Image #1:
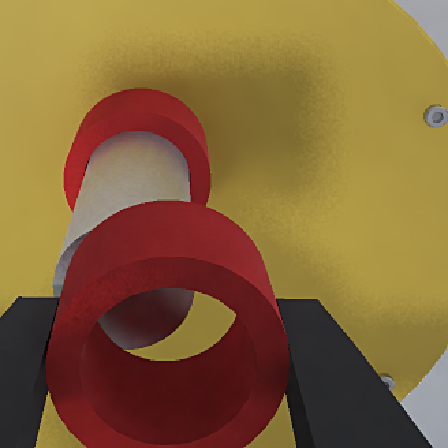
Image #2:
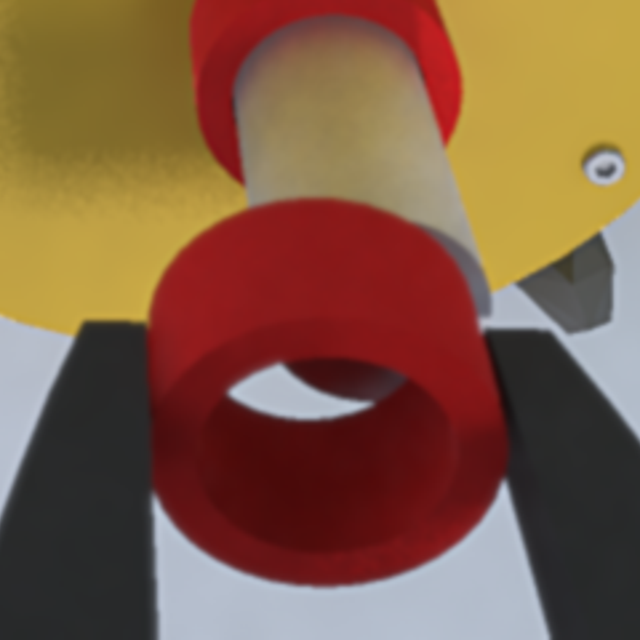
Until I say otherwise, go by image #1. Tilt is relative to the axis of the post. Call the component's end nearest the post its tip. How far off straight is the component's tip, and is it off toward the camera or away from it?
1.9°, away from the camera

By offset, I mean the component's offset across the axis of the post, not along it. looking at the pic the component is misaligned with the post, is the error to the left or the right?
to the right

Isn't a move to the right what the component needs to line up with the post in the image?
No

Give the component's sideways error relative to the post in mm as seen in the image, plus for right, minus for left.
+5.7 mm
